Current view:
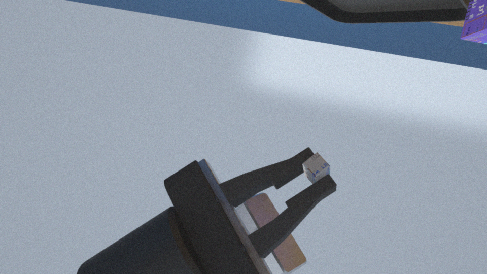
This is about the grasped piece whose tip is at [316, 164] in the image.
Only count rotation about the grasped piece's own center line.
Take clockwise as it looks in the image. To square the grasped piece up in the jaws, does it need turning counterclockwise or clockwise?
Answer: clockwise
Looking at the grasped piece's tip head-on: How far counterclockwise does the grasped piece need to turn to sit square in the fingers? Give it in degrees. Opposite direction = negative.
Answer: -6
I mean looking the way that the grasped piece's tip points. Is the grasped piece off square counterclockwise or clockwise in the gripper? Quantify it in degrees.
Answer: clockwise, 6 deg
